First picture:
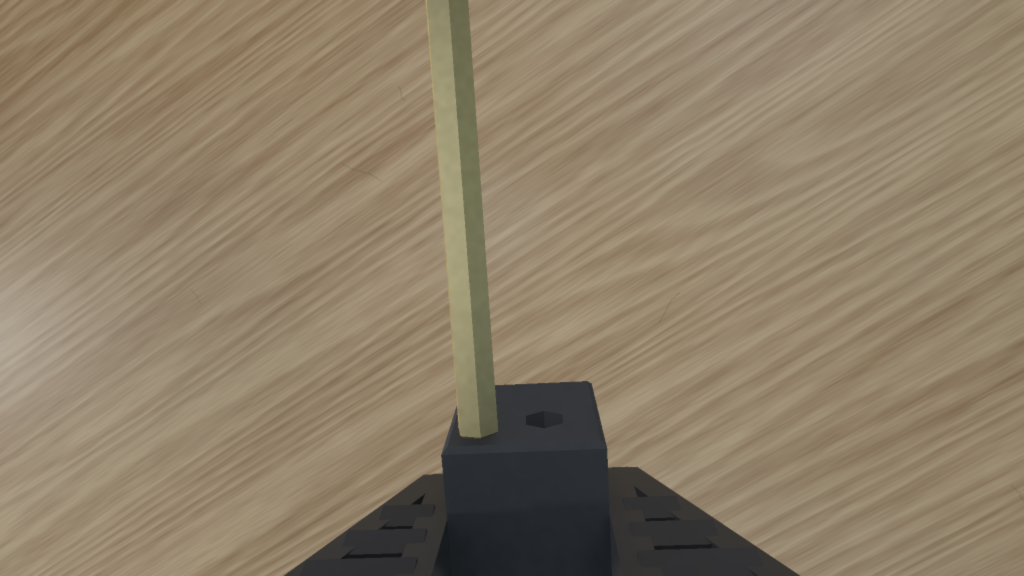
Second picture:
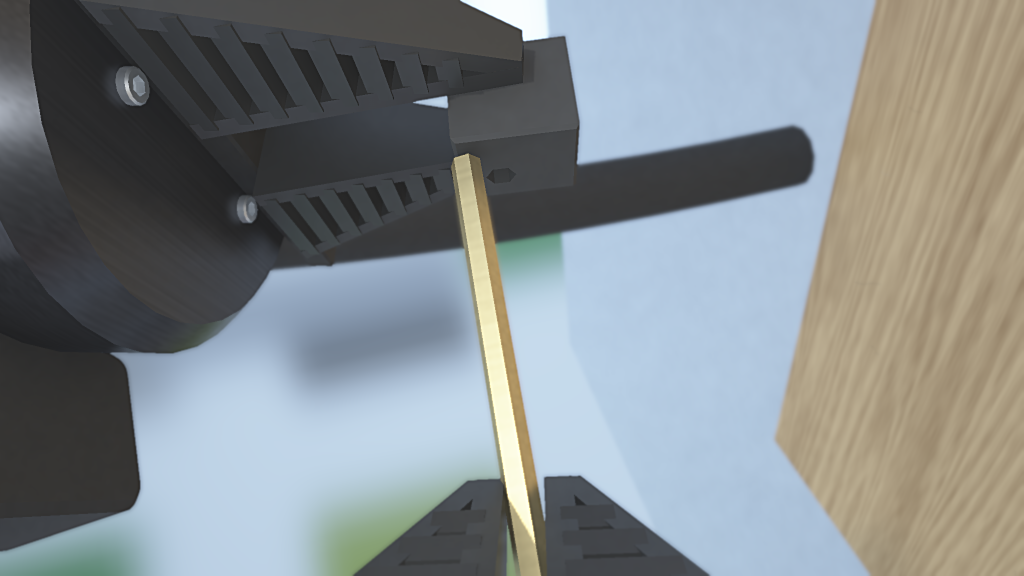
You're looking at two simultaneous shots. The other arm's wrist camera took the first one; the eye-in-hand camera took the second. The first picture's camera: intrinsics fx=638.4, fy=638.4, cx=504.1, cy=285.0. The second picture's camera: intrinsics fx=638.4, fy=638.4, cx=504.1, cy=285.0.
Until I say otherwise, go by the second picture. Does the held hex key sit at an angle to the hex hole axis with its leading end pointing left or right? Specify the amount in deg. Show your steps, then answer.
Leading end at (465, 161)
50 mm back along its center line: (527, 530)
If it were straight, that would be at (497, 535)
The difference has a component of 30.6 px right
At about 8.81 px/mm, that's 30.6 / 8.81 = 3.5 mm
Its tail end leans asin(3.5 / 50) = 4° that way, so its leading end points left
Answer: 4 degrees left
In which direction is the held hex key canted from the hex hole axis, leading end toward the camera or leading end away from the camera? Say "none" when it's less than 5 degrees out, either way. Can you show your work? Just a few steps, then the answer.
If it were straight, the held hex key would be seen about 57° from end-on
It's seen about 56° from end-on
Its tail end leans 57 - 56 = 1° toward the camera, so its leading end points away from the camera
Answer: none
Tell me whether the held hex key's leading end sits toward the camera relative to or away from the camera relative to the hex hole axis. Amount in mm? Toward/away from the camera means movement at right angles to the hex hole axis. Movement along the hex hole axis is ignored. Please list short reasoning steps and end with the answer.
The second picture: leading end at (465, 161), hex hole at (501, 175)
The first picture: leading end at (478, 432), hex hole at (544, 419)
Let g be the gap along the axis, d the offset away from the second picture's camera, and s the offset to the right in the second picture
s ≈ -5.1 mm
In the second picture it looks -2.6 mm out along the axis: 0.85 g + 0.52 d + 0.02 s = -2.6
In the first picture it looks -6.7 mm across the axis (right is positive): 1.0 d + 0.06 s = -6.7
Solving: g = 1.0 mm, d = -6.4 mm
Answer: 6.4 mm toward
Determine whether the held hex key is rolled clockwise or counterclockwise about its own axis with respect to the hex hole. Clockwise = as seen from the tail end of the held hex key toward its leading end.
counterclockwise
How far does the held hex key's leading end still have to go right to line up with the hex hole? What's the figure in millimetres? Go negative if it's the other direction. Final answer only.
5.1
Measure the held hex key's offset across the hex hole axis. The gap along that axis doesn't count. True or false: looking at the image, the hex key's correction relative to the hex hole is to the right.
True
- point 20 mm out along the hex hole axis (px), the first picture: (533, 236)
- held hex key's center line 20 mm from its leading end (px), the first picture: (463, 235)
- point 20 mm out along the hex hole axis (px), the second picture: (514, 297)
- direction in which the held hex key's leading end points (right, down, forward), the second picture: [-0.16, -0.91, 0.38]
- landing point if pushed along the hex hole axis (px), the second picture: (464, 155)
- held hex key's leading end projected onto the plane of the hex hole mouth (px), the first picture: (479, 441)
